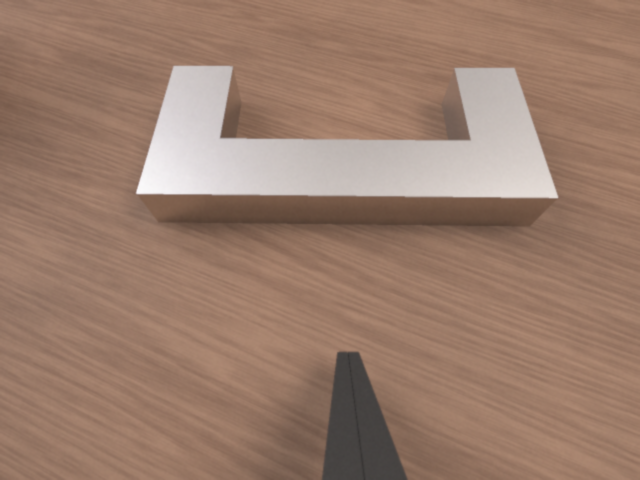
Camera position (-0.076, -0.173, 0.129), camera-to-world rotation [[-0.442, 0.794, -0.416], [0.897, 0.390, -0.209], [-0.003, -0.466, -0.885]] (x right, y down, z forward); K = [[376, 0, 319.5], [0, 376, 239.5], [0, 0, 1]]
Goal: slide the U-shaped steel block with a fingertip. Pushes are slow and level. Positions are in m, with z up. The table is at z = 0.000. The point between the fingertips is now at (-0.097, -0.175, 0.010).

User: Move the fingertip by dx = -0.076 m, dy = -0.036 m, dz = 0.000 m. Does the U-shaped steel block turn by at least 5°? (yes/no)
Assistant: no
